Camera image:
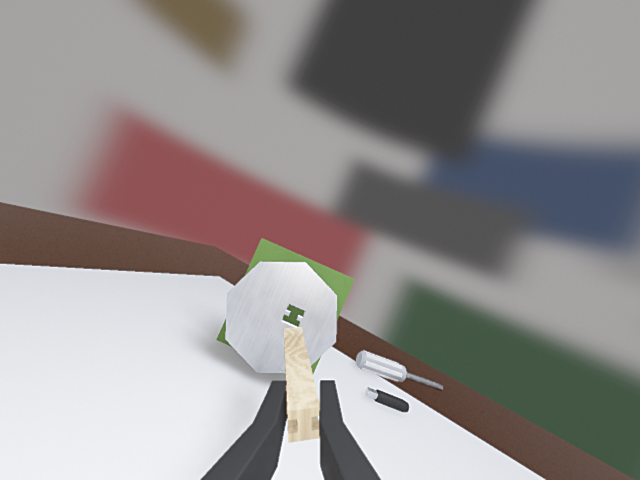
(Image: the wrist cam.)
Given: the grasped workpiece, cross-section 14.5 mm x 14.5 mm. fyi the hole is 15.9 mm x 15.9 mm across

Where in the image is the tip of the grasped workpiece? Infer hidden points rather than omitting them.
(292, 336)
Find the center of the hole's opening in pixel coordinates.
(293, 316)
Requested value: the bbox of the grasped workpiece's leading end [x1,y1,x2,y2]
[283, 327, 301, 345]
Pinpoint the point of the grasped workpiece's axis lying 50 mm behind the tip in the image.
(297, 370)
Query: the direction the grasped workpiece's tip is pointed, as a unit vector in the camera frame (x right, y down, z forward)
[-0.16, -0.04, 0.99]
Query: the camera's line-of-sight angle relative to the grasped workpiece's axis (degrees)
23.5°
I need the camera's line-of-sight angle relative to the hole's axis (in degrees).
16.9°
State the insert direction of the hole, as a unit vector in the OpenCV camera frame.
[0.00, 0.02, 1.00]
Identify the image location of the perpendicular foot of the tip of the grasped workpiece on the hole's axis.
(290, 324)
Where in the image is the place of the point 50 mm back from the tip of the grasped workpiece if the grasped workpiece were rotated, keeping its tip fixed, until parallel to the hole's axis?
(284, 366)
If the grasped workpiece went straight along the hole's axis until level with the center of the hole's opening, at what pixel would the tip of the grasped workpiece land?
(295, 326)
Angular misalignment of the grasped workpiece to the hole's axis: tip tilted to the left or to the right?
left
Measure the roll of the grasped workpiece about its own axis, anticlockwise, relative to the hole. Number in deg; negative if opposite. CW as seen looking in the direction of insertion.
+24.8
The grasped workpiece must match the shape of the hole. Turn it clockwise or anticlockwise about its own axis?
clockwise
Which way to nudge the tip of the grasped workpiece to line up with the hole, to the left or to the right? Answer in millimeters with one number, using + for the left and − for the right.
+5
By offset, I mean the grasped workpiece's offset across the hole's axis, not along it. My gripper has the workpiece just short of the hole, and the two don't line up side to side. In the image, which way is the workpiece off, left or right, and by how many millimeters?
Right, 5 mm
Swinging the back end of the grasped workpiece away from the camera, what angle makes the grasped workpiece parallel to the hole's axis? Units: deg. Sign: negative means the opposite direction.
-0.3
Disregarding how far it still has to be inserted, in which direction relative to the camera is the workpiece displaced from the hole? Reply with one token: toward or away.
away
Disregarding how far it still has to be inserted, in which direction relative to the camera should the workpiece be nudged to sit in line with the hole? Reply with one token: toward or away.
toward
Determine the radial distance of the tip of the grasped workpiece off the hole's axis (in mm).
10 mm
